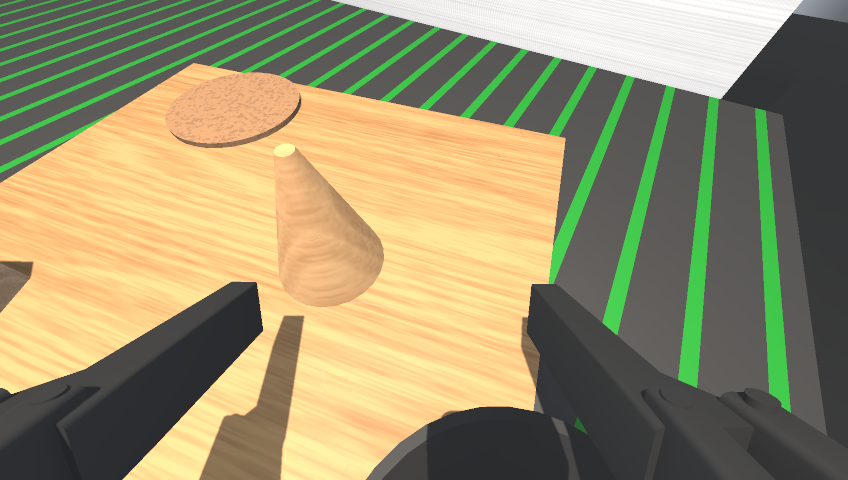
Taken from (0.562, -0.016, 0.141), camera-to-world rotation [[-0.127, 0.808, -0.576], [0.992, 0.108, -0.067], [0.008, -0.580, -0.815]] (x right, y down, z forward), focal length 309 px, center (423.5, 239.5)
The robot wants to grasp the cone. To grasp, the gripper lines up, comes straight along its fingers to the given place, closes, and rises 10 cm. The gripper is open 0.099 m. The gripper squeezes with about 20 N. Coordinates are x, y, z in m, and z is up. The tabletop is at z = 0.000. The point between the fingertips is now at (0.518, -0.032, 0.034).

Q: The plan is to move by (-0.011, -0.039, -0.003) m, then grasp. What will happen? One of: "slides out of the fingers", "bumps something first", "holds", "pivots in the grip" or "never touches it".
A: never touches it

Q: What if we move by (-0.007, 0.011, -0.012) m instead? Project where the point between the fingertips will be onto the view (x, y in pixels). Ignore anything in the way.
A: (425, 307)

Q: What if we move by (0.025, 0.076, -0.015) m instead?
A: (601, 421)

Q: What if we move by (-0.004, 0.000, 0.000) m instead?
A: (396, 298)
